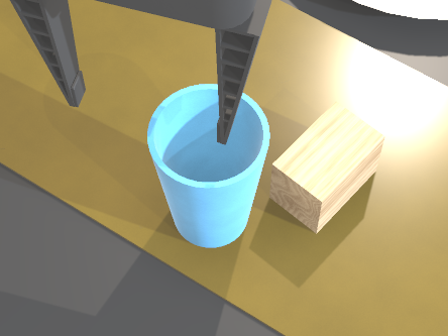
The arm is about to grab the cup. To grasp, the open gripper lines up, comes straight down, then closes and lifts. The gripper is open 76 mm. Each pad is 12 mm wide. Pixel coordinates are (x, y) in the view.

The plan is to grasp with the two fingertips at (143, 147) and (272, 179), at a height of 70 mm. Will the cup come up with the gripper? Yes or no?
Yes
